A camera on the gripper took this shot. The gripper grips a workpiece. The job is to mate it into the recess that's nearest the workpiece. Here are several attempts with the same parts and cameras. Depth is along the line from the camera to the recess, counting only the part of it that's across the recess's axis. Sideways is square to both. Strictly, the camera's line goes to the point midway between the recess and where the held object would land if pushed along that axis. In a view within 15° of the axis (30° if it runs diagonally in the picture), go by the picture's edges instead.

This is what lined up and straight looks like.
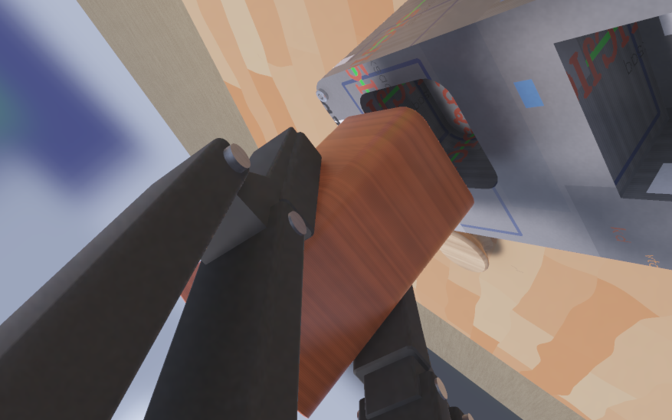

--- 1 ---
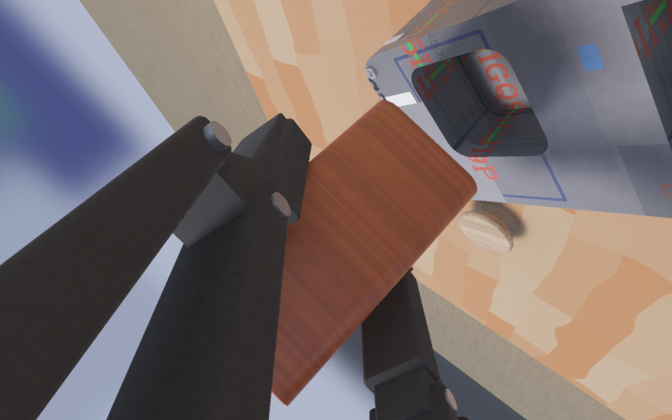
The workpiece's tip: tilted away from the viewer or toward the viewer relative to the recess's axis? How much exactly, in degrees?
Away, 2 degrees

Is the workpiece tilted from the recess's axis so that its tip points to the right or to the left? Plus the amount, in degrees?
Right, 3 degrees

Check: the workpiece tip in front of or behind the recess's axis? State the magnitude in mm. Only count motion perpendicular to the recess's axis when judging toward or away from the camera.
In front, 0.9 mm

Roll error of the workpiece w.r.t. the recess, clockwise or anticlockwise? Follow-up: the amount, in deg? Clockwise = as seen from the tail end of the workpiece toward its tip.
Anticlockwise, 29 degrees

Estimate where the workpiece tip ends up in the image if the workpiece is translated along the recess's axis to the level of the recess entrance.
x=466, y=101

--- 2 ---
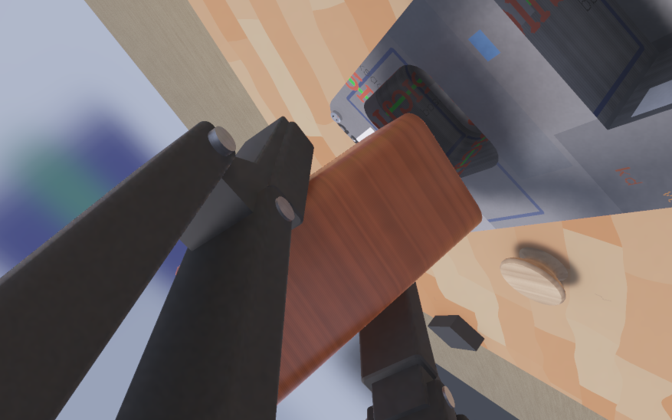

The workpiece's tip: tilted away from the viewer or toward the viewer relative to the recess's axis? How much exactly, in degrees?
Away, 2 degrees

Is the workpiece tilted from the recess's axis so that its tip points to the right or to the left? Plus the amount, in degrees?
Right, 10 degrees

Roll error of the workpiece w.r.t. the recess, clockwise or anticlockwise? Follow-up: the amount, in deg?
Clockwise, 3 degrees

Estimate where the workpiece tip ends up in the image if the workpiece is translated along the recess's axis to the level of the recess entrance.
x=444, y=145

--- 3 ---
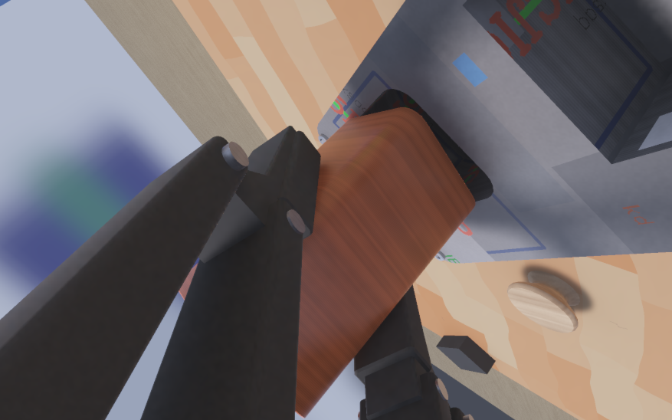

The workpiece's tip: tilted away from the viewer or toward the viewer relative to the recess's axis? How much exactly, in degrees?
0 degrees

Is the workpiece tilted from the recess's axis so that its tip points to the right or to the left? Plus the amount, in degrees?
Right, 1 degree

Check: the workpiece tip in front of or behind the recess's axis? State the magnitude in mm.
Behind, 3.0 mm

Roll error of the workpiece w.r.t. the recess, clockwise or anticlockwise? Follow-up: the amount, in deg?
Clockwise, 18 degrees

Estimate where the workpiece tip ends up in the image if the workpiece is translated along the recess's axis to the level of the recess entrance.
x=408, y=160

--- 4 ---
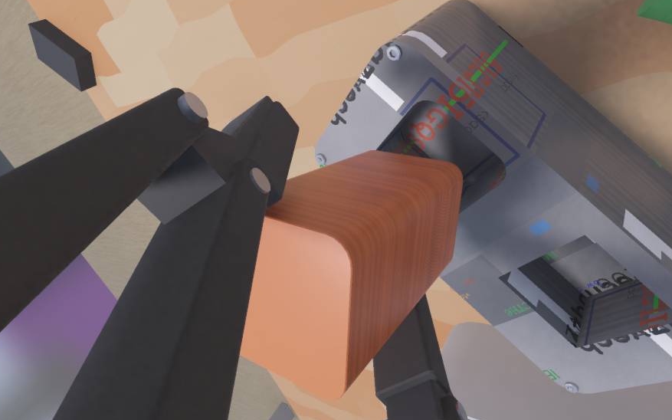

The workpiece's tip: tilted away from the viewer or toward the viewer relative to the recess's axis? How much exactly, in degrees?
Away, 18 degrees

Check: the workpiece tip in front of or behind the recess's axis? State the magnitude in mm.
Behind, 5.4 mm

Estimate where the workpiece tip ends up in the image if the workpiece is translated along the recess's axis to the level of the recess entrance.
x=428, y=175

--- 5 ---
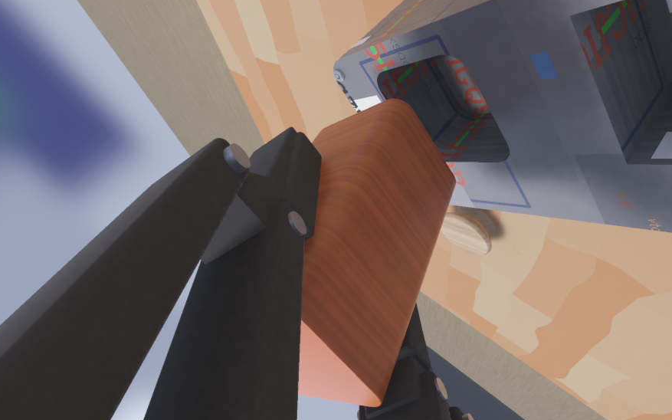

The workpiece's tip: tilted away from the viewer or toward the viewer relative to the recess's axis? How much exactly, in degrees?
Away, 21 degrees

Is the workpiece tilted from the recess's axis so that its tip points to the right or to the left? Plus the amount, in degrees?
Left, 10 degrees

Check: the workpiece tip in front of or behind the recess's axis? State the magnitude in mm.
Behind, 6.8 mm

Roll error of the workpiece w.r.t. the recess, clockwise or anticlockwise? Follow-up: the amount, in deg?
Anticlockwise, 1 degree

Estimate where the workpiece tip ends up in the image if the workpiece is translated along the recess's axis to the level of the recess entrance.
x=422, y=118

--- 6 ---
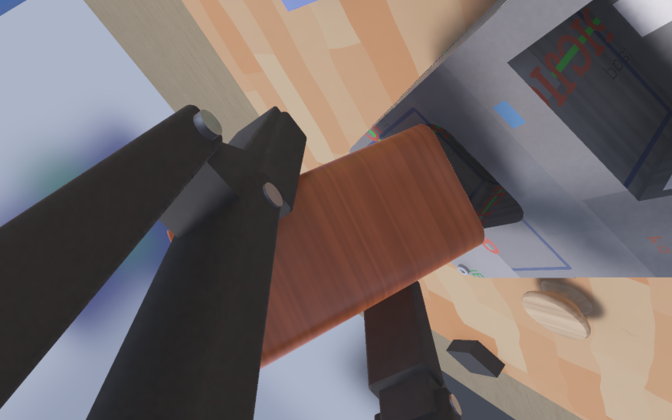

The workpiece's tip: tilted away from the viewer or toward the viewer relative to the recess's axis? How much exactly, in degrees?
Away, 5 degrees

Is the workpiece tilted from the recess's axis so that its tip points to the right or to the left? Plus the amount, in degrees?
Right, 21 degrees

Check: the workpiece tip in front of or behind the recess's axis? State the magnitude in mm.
In front, 4.8 mm

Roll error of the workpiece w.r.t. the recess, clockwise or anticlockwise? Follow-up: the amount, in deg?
Anticlockwise, 2 degrees

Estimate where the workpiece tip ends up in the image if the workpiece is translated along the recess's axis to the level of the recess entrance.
x=444, y=172

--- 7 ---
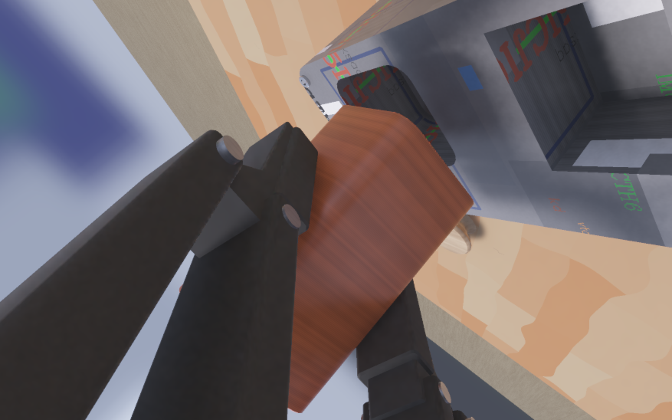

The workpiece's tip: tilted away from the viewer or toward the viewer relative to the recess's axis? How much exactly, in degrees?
Toward, 12 degrees

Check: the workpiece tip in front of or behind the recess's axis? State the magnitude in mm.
In front, 18.9 mm

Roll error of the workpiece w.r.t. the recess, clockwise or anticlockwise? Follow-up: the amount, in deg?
Clockwise, 5 degrees

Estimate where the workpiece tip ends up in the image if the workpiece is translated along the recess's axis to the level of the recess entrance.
x=437, y=118
